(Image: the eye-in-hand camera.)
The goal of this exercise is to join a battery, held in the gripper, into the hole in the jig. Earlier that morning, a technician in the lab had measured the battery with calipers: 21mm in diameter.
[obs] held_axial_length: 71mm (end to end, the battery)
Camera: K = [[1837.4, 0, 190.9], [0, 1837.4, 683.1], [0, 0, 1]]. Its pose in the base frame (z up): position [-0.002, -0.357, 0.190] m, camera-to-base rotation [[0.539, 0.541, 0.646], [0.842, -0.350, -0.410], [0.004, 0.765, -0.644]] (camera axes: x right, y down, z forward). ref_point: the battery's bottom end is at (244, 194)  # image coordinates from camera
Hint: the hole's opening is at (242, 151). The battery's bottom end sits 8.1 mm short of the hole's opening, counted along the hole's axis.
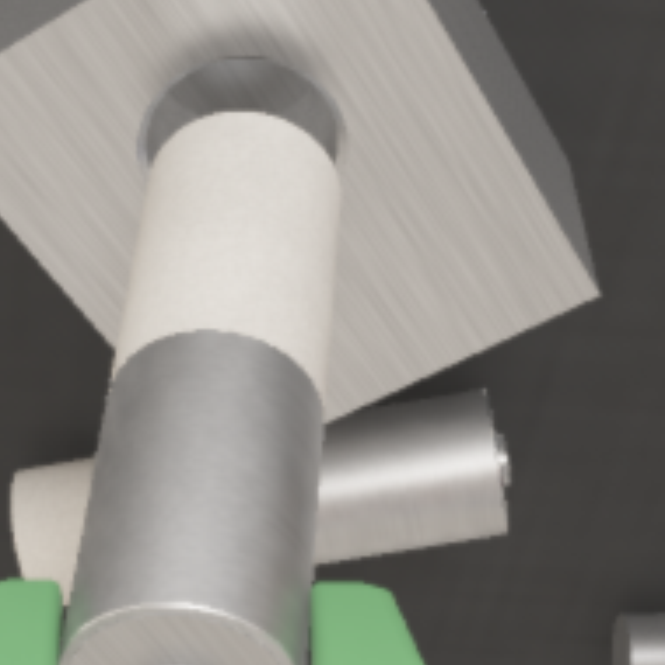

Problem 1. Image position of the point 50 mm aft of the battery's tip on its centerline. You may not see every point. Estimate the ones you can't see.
(201, 521)

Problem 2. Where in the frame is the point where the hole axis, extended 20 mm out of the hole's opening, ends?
(246, 261)

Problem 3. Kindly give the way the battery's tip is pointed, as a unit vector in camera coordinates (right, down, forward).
[0.10, -0.77, 0.63]

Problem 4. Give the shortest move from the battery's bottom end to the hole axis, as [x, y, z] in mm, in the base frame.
[0.0, 0.0, 0.0]

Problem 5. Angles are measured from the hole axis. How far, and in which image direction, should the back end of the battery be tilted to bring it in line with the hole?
6° to the right

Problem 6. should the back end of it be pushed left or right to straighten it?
right

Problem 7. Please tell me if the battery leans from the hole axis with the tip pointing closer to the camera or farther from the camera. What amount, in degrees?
0°

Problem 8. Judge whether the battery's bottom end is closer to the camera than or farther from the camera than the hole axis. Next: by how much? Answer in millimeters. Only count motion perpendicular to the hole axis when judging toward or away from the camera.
0.0 mm

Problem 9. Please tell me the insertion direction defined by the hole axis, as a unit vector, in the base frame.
[0.00, 0.00, -1.00]

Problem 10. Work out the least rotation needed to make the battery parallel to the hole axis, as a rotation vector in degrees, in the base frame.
[-5, 3, 0]
